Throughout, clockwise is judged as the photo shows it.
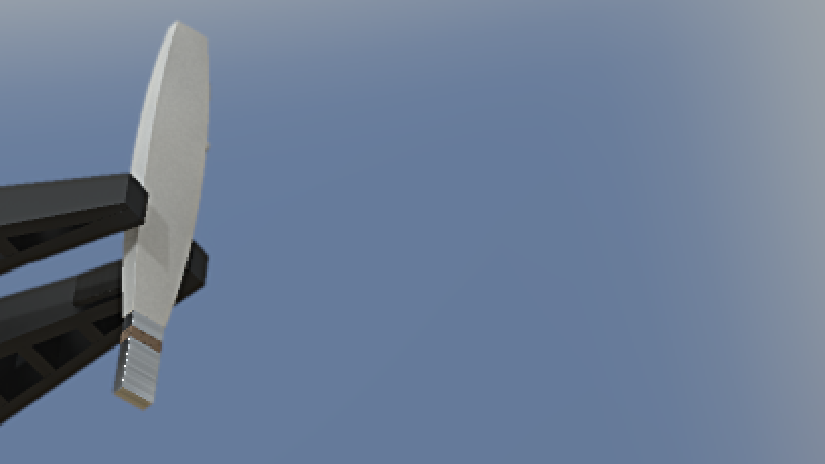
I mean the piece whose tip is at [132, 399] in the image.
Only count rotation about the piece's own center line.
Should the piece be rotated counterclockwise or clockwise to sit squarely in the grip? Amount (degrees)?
Clockwise, 19.4°

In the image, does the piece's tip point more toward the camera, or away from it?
Toward

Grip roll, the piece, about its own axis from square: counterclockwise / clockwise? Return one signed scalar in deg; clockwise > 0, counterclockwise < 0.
-19.4
